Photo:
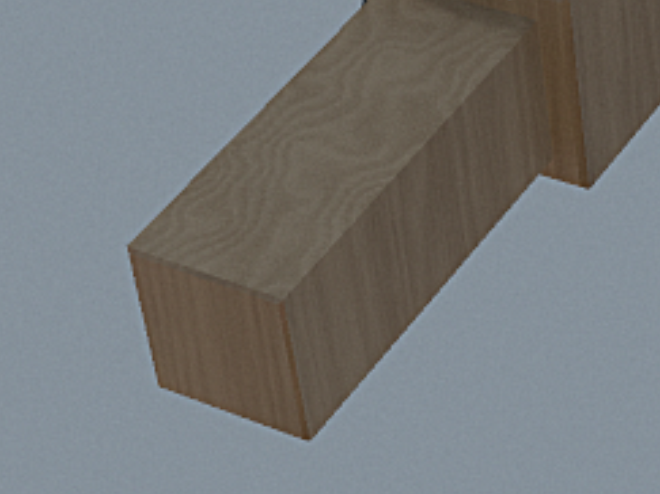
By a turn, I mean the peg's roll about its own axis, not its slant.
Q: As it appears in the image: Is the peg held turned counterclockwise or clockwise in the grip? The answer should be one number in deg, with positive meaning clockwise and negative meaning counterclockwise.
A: -17
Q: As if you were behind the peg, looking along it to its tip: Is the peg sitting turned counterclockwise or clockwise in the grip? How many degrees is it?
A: clockwise, 17°
